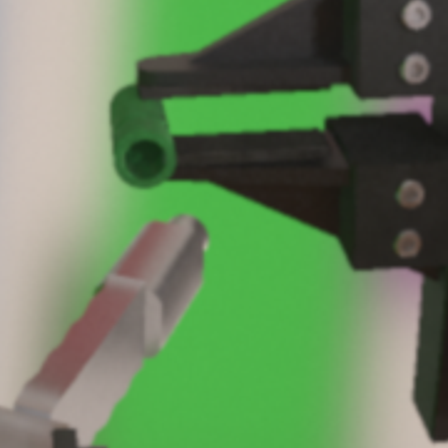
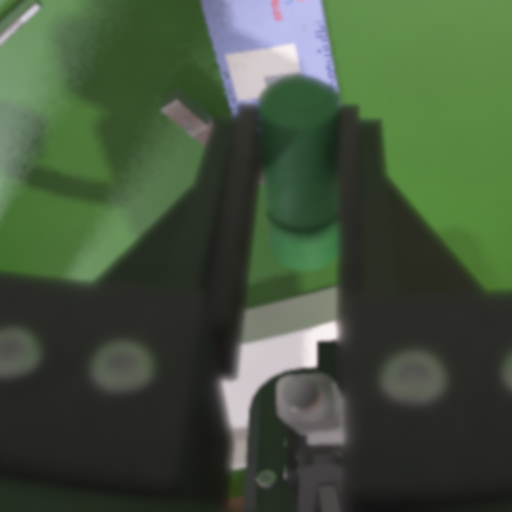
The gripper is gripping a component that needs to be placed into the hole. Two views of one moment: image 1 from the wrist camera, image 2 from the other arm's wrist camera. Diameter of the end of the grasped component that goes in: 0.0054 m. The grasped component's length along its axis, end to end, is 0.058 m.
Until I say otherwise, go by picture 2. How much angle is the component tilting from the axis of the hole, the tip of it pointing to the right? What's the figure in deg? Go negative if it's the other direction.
-6
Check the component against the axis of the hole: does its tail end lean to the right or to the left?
Right
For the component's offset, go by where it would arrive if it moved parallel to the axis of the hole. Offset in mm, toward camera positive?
3.2 mm
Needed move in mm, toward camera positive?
-3.2 mm
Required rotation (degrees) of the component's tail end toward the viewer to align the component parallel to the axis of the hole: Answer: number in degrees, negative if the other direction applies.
23
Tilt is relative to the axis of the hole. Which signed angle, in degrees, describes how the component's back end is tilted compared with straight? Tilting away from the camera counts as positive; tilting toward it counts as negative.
+23°
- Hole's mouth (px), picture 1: (144,159)
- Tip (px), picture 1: (187,234)
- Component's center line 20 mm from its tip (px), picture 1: (124,324)
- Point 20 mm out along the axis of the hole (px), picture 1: (153,216)
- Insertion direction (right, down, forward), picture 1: [0.04, -0.29, 0.96]
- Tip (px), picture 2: (300,392)
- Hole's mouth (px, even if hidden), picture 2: (305,244)
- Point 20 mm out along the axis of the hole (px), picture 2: (310,337)
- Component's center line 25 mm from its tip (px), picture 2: (319,414)
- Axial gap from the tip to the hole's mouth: 29.3 mm
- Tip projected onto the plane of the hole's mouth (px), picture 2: (291,264)
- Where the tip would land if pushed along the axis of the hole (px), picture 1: (168,148)
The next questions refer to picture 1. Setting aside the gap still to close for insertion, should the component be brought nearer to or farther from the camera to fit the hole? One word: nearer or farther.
farther
